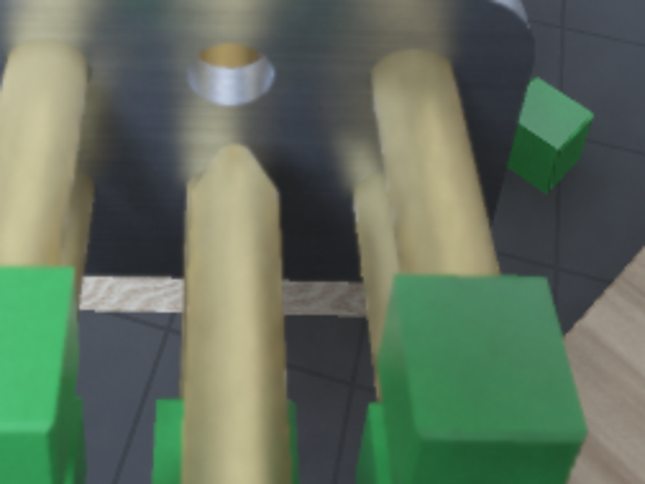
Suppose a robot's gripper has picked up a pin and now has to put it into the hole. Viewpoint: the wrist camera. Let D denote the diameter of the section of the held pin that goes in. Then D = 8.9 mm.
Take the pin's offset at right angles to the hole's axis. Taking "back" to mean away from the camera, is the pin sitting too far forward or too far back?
too far back
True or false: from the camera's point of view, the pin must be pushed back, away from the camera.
False
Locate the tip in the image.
(234, 155)
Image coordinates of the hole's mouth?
(230, 74)
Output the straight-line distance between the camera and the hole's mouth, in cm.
12.2 cm
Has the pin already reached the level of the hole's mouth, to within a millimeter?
no
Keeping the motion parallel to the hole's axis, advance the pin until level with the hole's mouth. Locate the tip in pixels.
(234, 106)
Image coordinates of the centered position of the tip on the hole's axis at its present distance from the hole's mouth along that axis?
(230, 123)
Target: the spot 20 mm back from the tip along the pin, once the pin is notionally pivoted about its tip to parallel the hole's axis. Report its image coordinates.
(235, 337)
